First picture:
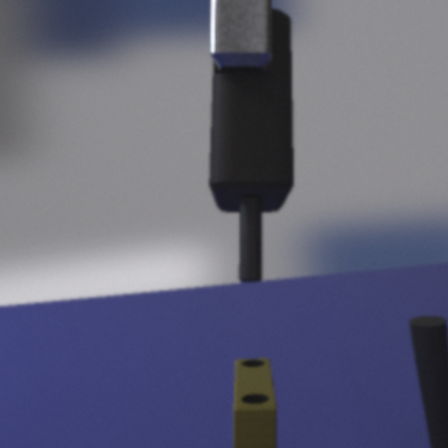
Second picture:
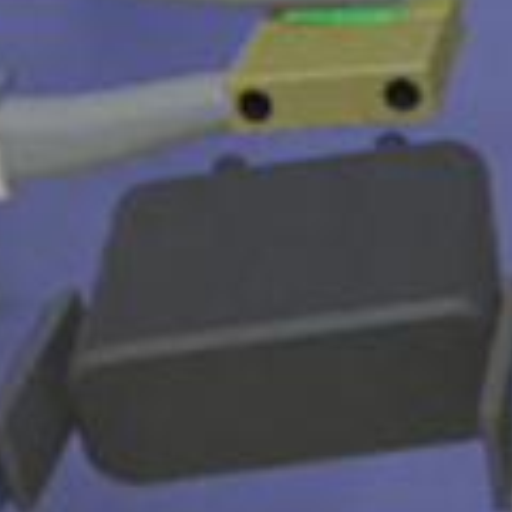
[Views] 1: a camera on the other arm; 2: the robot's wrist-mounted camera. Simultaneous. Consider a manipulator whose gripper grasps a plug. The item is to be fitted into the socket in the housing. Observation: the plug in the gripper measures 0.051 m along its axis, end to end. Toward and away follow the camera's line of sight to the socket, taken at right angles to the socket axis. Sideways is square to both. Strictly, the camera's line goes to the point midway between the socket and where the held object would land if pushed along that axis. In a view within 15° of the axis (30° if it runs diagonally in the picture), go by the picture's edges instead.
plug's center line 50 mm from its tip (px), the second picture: (289, 394)
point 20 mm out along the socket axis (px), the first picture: (254, 271)
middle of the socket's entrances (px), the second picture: (327, 100)
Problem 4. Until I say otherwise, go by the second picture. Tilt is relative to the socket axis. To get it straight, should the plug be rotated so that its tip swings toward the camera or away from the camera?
Toward the camera
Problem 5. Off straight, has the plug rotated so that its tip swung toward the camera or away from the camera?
Away from the camera
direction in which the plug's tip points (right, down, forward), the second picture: [-0.15, -0.48, 0.86]
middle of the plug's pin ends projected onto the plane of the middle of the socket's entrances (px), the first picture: (249, 376)
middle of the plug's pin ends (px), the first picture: (250, 281)
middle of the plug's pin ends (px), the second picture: (310, 157)
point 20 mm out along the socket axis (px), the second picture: (292, 174)
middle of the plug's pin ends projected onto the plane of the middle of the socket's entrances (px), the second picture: (340, 92)
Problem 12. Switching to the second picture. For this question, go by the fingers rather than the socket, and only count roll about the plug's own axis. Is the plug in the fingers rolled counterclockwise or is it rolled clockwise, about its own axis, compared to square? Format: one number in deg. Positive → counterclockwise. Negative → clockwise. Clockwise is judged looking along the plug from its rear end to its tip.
+1.6
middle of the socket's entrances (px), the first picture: (254, 379)
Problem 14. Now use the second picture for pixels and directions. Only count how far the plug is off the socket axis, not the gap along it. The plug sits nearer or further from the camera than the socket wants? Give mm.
Nearer, 1.7 mm.
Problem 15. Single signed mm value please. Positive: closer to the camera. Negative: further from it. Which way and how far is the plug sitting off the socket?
1.7
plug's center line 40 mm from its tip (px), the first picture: (251, 92)
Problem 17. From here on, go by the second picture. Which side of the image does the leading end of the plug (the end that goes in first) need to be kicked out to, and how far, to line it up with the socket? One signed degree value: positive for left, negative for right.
-8.2°
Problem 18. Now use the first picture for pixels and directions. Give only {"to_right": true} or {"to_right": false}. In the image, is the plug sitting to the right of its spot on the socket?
{"to_right": false}
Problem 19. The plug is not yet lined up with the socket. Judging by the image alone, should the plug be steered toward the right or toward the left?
Toward the right
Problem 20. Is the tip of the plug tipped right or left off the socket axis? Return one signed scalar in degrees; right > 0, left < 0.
+0.1
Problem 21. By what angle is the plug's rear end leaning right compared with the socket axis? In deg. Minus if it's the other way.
-0.1
